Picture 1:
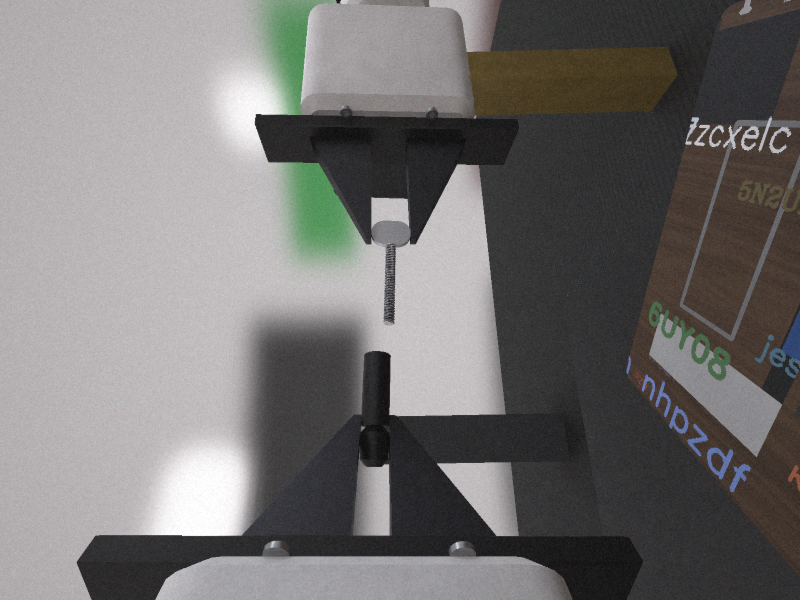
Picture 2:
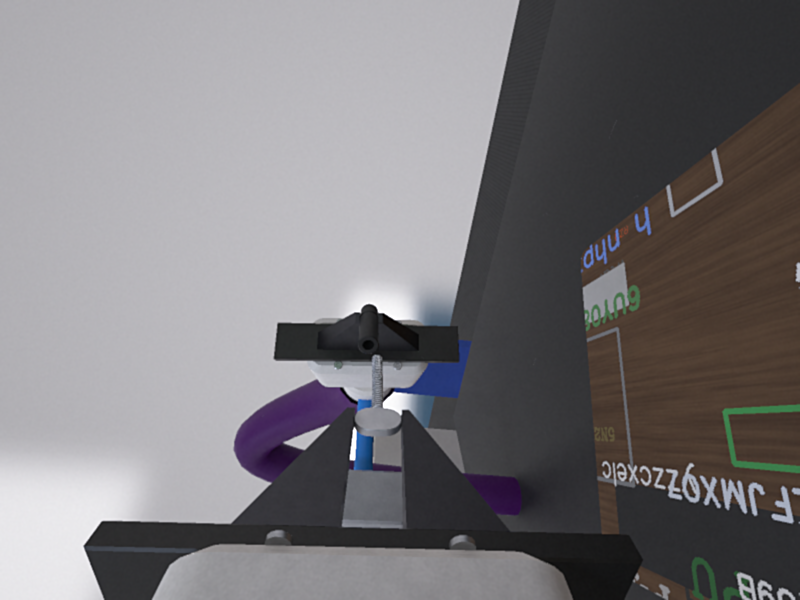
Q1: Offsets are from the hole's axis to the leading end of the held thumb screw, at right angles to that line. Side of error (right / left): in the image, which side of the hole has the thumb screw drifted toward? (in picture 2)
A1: Right
